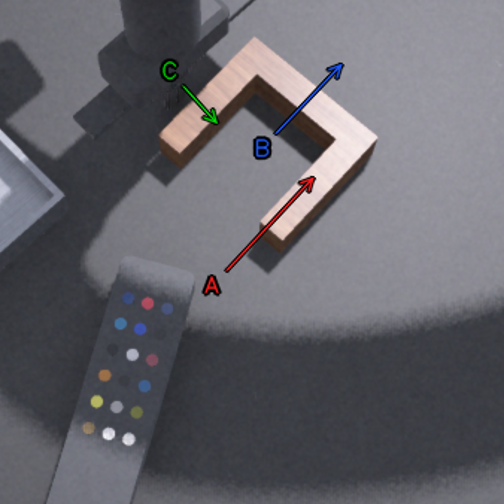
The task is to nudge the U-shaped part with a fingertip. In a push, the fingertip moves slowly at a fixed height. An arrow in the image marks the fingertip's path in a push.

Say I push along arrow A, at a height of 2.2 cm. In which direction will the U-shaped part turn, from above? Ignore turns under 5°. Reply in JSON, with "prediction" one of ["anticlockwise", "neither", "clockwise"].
{"prediction": "anticlockwise"}
